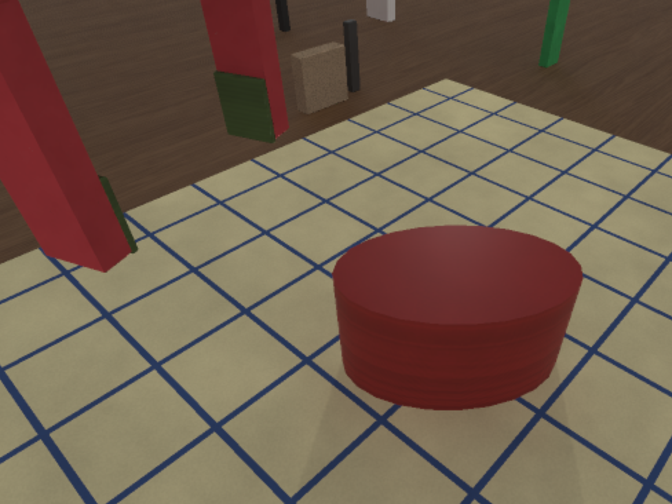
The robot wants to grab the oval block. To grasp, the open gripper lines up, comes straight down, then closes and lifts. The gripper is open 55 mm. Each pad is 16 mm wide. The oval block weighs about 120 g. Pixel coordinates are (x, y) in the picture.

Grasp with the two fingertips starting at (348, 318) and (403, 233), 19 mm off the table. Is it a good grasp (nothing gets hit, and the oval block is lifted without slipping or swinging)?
No.
